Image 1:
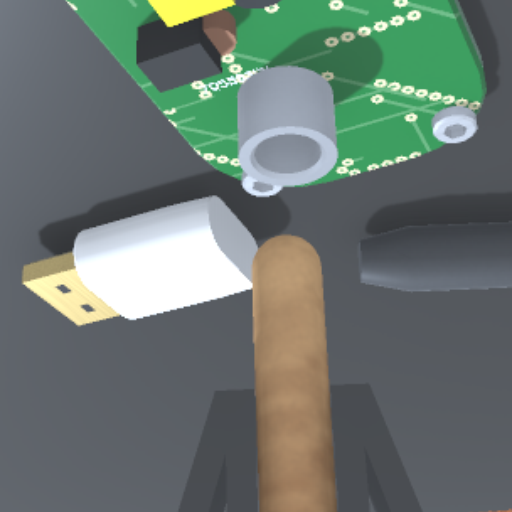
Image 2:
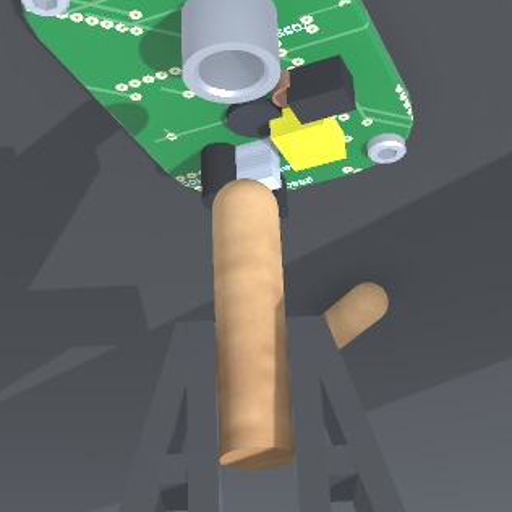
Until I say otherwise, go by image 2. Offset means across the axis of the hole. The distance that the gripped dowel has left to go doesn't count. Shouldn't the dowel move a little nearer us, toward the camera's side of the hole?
Yes
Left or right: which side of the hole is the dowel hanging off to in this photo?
right
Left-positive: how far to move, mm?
0.8 mm
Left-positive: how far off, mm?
-0.8 mm
